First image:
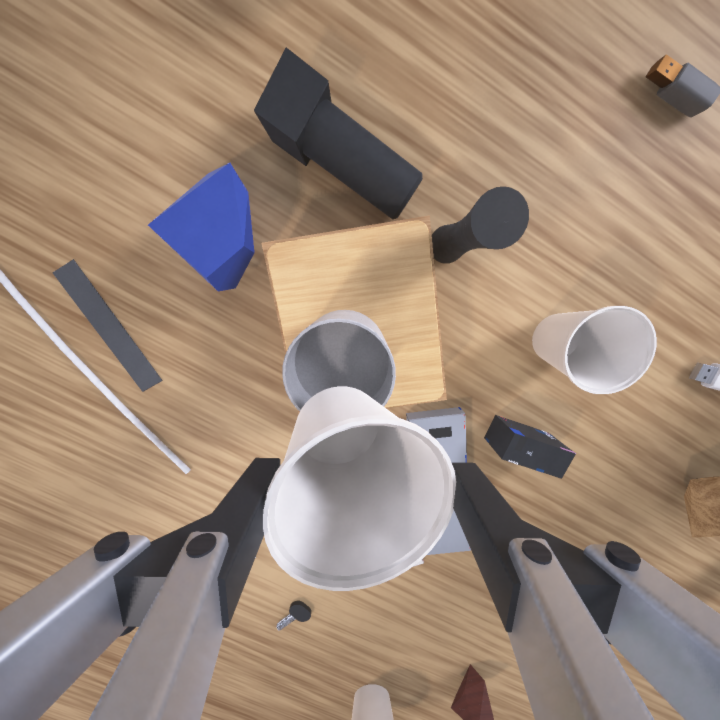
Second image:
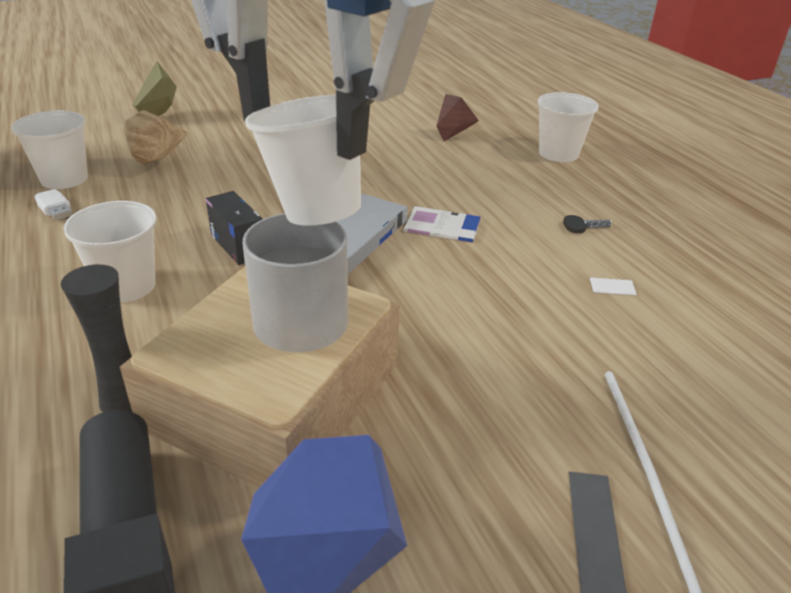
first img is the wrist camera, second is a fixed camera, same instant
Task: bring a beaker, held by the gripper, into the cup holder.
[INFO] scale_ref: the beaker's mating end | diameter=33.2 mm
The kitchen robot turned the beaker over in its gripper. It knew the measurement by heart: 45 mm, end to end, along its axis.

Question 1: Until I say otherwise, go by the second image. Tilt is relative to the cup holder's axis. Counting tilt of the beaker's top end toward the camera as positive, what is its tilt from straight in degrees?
-9.1°
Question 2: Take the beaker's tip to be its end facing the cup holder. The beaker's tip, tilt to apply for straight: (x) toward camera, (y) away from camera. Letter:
y
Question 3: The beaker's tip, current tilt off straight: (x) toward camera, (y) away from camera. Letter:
x
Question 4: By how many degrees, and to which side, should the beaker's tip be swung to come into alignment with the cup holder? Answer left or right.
8.6 degrees, left
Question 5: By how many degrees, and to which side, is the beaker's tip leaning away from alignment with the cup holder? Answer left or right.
8.6 degrees, right
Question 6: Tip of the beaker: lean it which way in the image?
Left
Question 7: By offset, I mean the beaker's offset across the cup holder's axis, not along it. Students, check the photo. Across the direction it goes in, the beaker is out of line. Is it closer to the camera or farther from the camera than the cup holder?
Farther
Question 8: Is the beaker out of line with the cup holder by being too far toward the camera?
No
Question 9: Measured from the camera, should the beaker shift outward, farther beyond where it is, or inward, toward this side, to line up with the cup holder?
Inward
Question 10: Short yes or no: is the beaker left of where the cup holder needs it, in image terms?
No
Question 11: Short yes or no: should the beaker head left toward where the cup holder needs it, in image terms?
Yes
